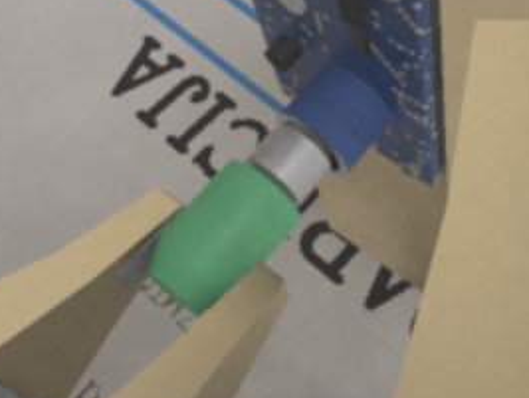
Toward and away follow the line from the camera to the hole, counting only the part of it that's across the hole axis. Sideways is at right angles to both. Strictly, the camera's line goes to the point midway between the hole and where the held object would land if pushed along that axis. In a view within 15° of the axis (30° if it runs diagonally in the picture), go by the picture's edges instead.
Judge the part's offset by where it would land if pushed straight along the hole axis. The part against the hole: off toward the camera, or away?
toward the camera

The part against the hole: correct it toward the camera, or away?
away

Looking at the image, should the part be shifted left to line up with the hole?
No
